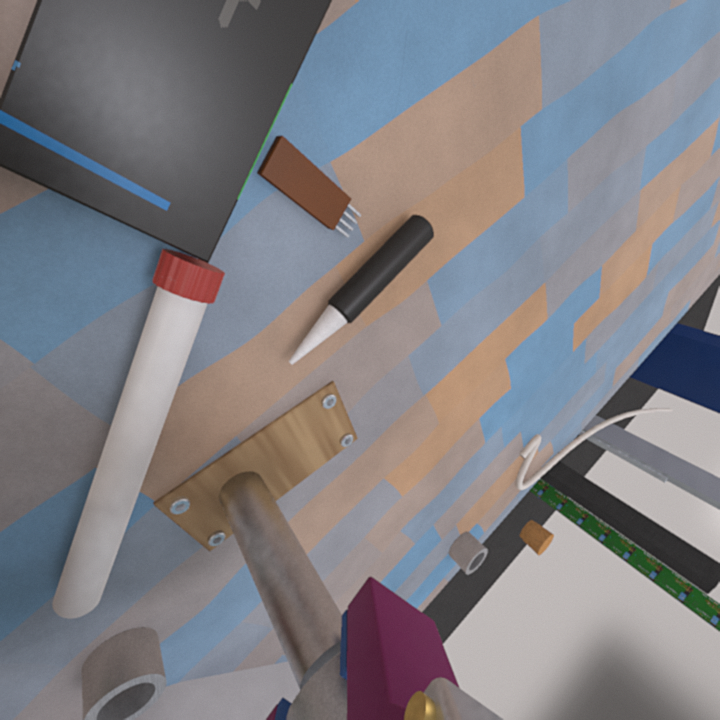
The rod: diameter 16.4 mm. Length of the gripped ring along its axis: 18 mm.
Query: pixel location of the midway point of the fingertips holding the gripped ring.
(345, 678)
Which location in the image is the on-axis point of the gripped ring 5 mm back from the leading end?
(344, 704)
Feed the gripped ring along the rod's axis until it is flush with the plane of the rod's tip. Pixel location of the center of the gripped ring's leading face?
(326, 668)
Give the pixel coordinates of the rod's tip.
(329, 664)
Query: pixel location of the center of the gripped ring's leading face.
(333, 682)
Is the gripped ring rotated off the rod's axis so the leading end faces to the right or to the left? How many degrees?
0 degrees
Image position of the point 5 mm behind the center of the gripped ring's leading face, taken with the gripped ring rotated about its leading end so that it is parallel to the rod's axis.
(344, 704)
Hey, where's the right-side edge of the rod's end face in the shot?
(357, 640)
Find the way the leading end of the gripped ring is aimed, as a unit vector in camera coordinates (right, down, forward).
[-0.57, -0.40, 0.72]
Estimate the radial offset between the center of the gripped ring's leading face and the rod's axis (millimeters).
1.1 mm
